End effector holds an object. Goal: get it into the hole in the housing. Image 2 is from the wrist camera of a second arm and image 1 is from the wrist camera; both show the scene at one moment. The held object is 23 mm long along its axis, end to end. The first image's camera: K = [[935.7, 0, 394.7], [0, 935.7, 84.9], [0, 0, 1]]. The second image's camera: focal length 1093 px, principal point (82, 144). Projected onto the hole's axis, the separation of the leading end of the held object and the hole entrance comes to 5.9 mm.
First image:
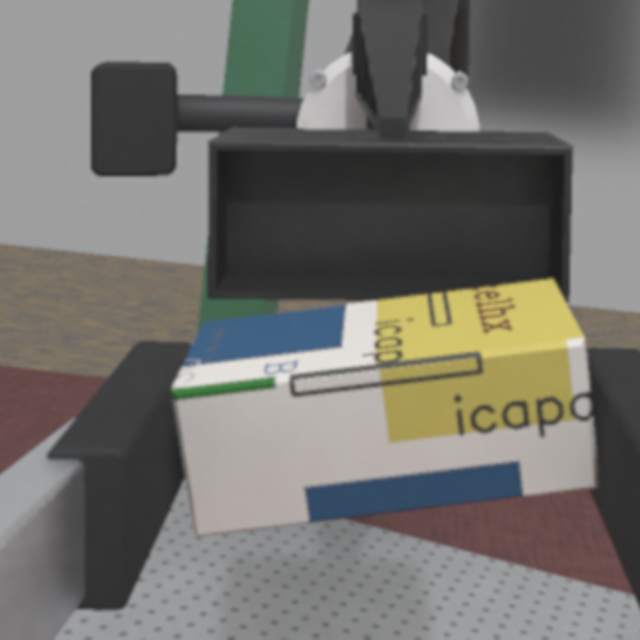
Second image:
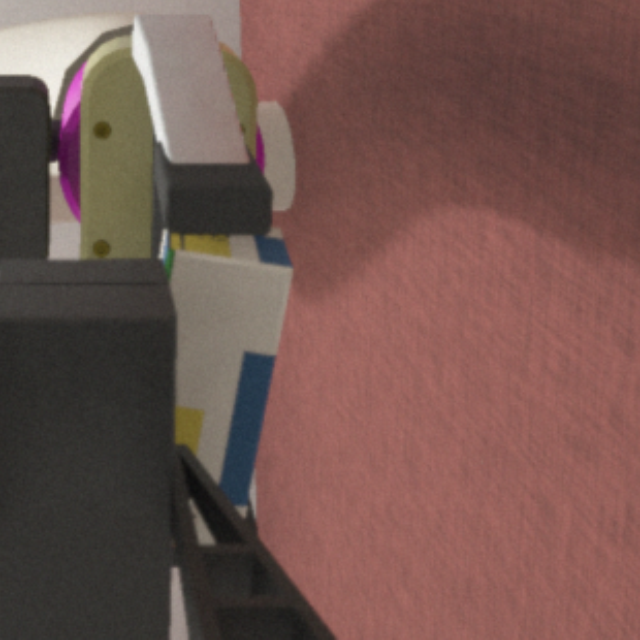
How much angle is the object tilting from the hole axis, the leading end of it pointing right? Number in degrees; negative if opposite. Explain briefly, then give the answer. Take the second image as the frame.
Leading end at (203, 409)
20 mm back along its center line: (200, 358)
If it were straight, that would be at (190, 358)
The difference has a component of 10.0 px right
At about 5.61 px/mm, that's 10.0 / 5.61 = 1.8 mm
Its tail end leans asin(1.8 / 20) = 5° that way, so its leading end points left
Answer: -5
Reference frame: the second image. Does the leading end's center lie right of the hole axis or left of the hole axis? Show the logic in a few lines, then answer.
Leading end at (203, 409), hole at (81, 428)
Gap along the axis ≈ 5.9 mm
Pushed straight in, it lands at (207, 426)
Its miss has a component of 125.8 px right
Scale that way ≈ 6.44 px/mm
Offset = 125.8 / 6.44 = 19.5 mm
Answer: right
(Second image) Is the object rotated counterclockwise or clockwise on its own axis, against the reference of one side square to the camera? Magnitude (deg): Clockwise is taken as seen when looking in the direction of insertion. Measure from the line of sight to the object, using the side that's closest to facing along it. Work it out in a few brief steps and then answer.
Across its leading end, its midline runs from (146, 399) to (260, 418)
Square to the camera, that would run from (145, 411) to (261, 407)
So it's rolled about 13° counterclockwise
Answer: 13 degrees counterclockwise
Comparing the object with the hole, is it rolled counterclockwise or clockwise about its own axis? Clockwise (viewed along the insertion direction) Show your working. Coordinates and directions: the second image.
Across its leading end, its midline runs from (146, 399) to (260, 418)
Matched to the hole, that would run from (145, 407) to (261, 411)
So it's rolled about 8° counterclockwise
Answer: counterclockwise
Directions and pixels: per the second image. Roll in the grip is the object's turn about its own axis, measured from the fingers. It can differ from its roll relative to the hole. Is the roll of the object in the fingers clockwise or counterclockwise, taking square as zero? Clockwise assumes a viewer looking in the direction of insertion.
counterclockwise
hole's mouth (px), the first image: (390, 222)
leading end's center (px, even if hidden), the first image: (386, 363)
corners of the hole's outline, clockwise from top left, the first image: (216, 149), (565, 154), (561, 295), (215, 291)
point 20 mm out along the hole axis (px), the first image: (391, 251)
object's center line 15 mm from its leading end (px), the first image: (387, 411)
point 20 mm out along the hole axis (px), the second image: (79, 373)
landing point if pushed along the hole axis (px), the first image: (386, 350)
